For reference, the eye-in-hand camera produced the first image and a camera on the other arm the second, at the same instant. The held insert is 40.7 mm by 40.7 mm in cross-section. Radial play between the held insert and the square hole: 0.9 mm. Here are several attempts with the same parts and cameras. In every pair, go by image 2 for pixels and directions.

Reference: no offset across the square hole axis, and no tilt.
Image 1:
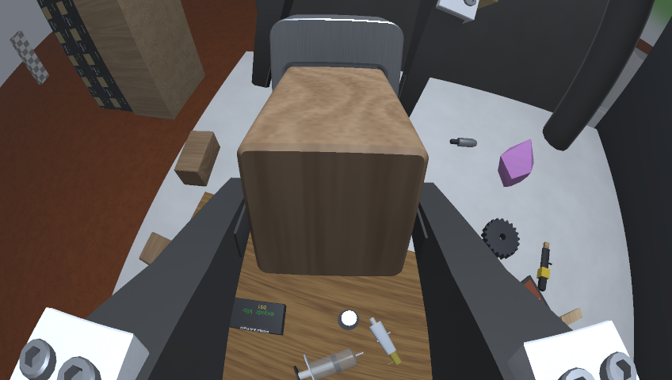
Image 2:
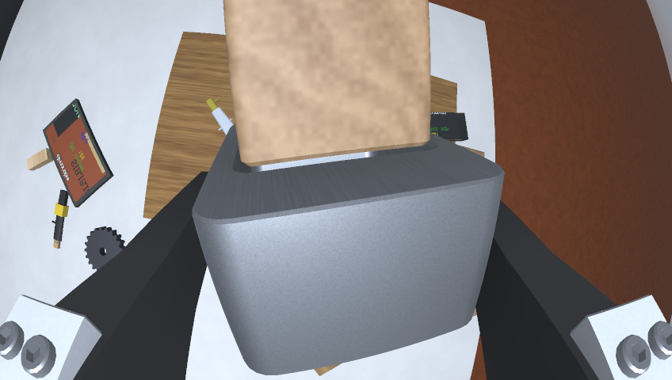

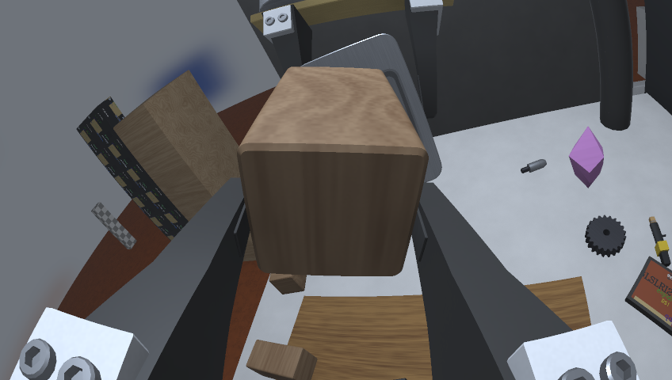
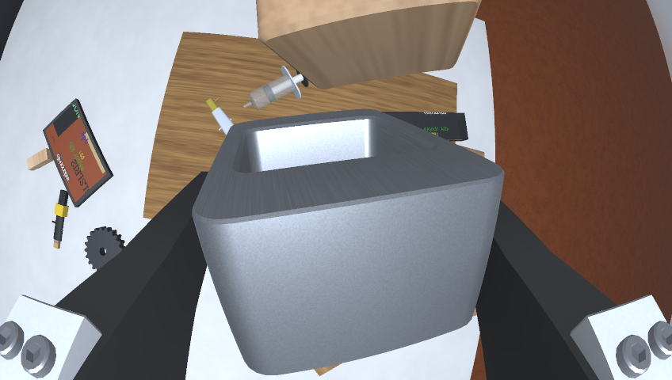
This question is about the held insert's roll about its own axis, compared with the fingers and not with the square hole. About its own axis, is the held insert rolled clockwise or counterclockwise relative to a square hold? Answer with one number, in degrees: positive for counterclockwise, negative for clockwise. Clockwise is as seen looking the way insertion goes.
0.0
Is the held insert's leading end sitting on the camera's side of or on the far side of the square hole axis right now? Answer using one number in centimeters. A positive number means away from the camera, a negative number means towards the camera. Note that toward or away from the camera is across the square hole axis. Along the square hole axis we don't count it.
-0.7
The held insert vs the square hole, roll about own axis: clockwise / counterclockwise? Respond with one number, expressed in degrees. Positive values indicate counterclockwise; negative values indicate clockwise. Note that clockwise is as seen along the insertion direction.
-24.7
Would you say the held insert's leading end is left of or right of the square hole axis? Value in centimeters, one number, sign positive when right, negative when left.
1.4
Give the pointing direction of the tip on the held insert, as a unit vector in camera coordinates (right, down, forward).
[0.14, 0.99, 0.03]

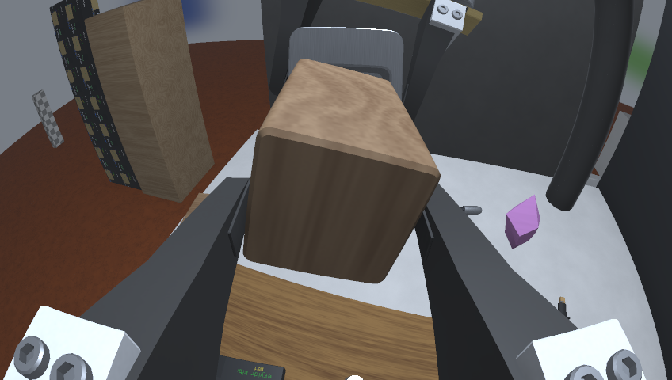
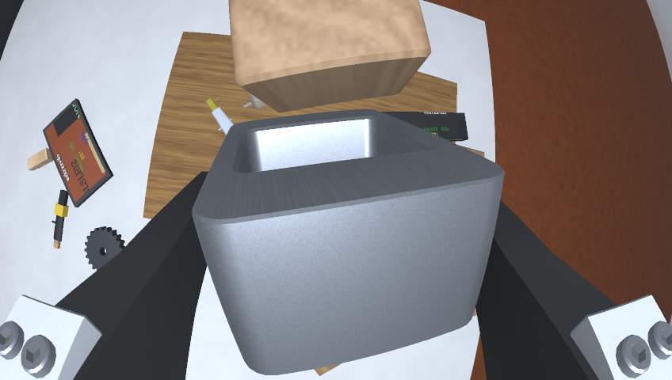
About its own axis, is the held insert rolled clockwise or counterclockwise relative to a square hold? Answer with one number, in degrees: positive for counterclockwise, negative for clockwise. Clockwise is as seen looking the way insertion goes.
-13.3
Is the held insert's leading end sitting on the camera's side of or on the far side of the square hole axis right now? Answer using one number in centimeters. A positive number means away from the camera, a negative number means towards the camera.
0.1
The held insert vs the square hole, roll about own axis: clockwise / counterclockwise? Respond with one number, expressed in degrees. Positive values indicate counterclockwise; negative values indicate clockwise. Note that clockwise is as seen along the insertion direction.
-13.3
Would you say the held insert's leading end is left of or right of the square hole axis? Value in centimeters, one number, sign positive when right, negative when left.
0.4
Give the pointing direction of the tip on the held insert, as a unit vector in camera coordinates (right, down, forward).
[0.16, 0.98, 0.09]

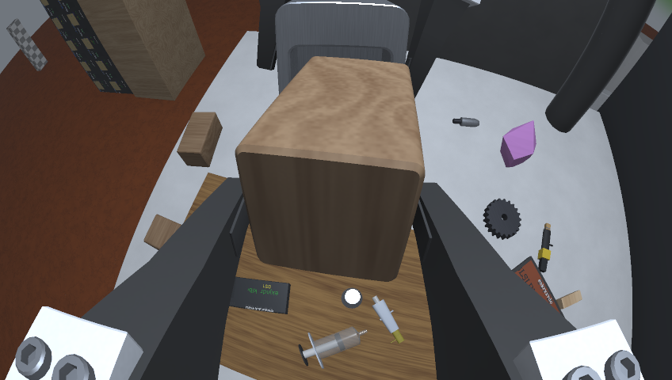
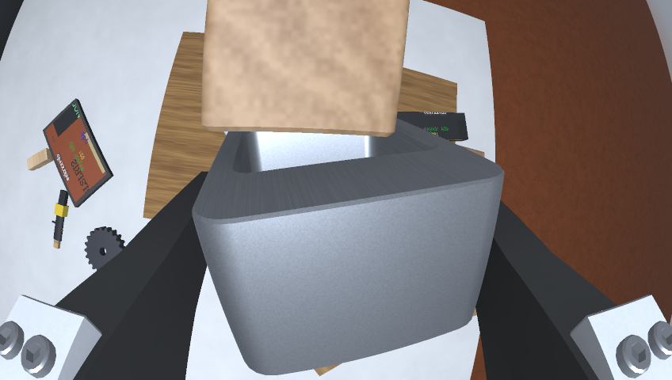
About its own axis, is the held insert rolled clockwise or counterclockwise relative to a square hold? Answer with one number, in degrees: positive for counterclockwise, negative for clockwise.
0.0
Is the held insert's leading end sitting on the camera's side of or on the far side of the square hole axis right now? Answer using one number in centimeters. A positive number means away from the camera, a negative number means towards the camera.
0.1
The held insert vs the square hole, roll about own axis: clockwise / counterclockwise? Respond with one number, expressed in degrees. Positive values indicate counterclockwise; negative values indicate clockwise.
-0.3
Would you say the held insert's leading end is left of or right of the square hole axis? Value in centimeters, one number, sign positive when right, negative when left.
-0.8
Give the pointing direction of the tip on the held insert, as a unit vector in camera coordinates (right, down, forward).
[-0.09, 0.93, 0.36]
